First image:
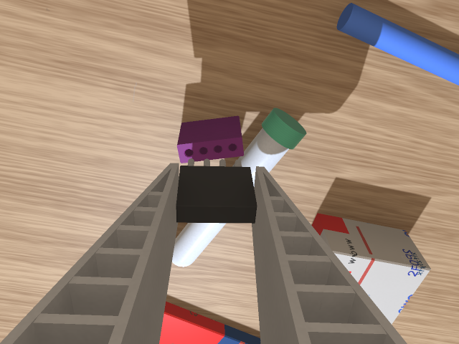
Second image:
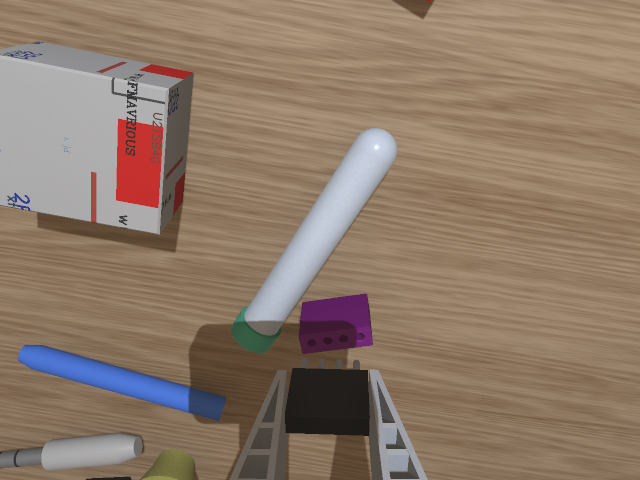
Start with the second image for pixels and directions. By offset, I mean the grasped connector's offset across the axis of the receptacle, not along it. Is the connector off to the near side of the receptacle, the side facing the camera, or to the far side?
far

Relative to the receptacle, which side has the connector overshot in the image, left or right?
Left

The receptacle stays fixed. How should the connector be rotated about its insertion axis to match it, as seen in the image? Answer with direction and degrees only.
counterclockwise 10 degrees

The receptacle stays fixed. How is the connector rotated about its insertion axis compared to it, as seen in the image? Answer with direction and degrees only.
clockwise 10 degrees

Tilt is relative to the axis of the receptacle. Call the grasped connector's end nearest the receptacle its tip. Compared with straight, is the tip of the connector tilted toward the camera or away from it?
The tip is tilted 3° away from the camera.

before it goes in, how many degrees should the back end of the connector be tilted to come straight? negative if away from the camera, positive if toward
-3°

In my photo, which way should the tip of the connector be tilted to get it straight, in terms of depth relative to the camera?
Toward the camera
